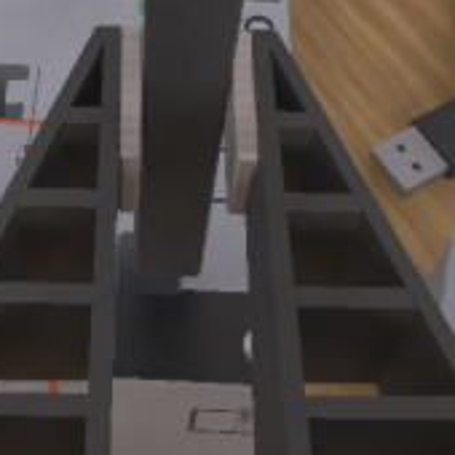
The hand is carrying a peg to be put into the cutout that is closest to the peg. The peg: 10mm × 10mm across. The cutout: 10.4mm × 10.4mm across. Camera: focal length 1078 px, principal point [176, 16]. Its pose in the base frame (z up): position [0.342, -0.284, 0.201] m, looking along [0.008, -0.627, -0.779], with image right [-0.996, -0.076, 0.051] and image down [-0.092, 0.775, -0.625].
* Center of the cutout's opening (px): [149, 262]
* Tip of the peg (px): [167, 245]
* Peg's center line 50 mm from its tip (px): [187, 38]
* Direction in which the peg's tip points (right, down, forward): [-0.05, 0.62, 0.78]
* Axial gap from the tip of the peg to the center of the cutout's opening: 7.5 mm
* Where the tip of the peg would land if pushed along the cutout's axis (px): [165, 267]
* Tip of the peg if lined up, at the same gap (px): [151, 239]
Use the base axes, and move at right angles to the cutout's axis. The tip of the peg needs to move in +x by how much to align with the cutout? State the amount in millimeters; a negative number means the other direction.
2.5
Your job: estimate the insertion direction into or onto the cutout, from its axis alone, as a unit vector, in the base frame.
[0.00, 0.00, -1.00]
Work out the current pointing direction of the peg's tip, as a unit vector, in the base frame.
[0.00, 0.00, -1.00]
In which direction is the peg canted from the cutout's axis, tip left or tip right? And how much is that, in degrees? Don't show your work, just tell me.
0 deg
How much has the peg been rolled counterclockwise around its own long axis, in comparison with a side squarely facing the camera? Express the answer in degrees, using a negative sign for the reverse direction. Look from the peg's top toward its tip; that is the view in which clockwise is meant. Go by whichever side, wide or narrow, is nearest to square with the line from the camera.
5
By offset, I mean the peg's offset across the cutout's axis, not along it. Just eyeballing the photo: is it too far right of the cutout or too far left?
It's too far right.
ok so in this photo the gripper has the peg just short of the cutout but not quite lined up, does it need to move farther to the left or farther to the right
farther to the left
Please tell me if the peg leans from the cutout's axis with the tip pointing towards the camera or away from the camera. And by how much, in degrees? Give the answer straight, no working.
0 deg
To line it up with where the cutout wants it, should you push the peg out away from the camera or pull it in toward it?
Push out
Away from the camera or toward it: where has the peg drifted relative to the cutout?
Toward it
